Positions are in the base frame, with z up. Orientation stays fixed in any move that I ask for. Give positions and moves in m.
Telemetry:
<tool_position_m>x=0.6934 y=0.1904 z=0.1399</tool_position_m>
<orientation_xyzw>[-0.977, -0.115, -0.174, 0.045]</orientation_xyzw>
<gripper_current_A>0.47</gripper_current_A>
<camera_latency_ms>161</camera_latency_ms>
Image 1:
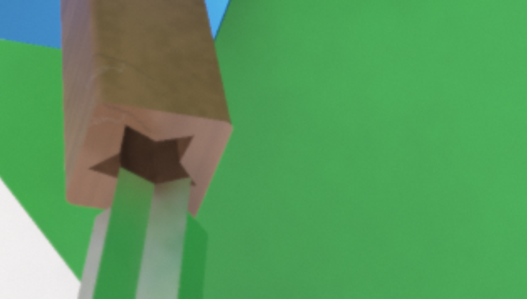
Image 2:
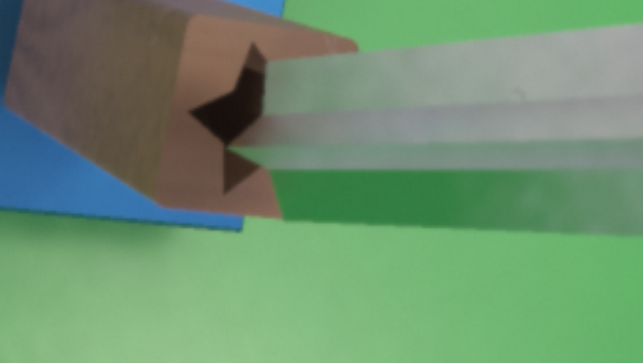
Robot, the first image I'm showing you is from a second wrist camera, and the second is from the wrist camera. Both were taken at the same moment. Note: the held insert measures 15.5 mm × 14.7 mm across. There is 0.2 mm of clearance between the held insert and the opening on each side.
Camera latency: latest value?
161 ms
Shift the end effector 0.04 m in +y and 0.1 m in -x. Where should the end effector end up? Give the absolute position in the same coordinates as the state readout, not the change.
x=0.5934 y=0.2304 z=0.1399
